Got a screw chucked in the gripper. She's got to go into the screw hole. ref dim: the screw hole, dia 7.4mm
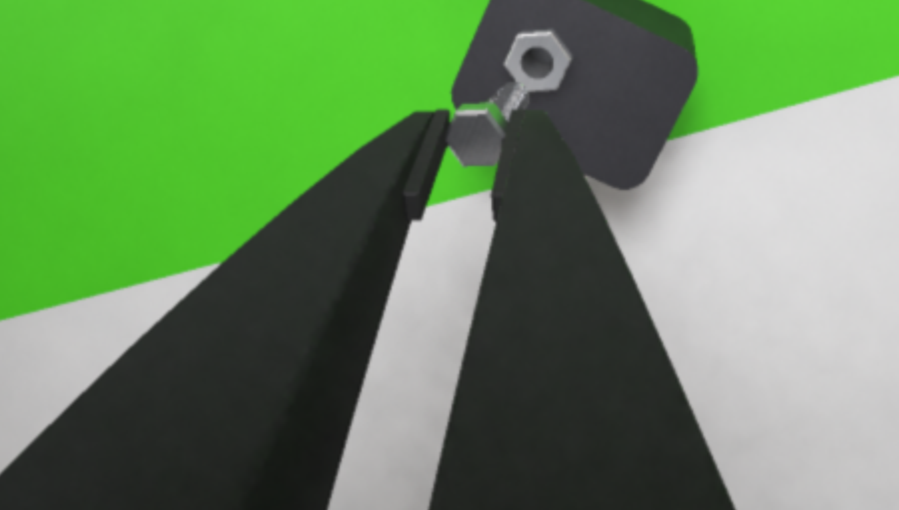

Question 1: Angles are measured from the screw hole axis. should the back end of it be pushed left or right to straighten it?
right
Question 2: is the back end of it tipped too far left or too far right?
left
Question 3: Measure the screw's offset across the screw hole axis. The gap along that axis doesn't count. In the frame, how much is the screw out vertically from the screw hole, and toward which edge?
0.9 mm, toward the top edge
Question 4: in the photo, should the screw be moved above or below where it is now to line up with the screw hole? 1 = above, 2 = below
2
